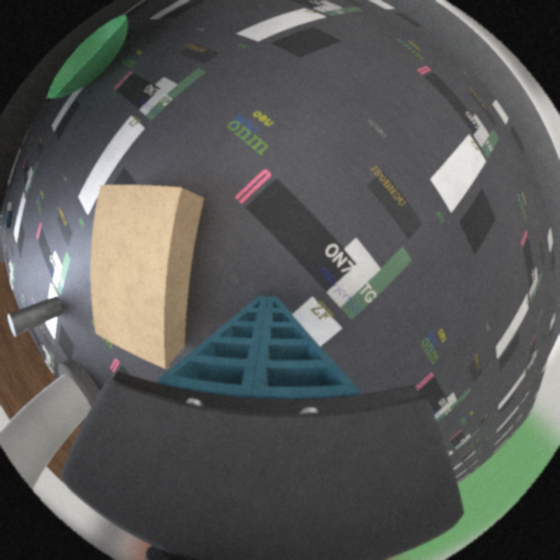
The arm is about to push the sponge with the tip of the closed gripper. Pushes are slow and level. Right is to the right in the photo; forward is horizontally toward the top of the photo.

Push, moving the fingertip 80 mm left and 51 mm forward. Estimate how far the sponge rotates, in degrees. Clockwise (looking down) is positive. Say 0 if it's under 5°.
-32
